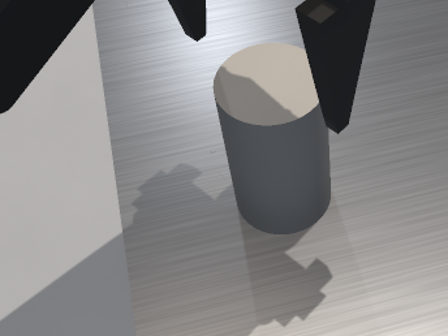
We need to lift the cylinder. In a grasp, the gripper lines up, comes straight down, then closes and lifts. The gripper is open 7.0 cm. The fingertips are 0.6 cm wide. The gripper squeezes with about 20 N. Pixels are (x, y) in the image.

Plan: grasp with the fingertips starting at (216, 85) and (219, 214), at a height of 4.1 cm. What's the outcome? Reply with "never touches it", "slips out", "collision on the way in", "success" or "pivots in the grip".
slips out
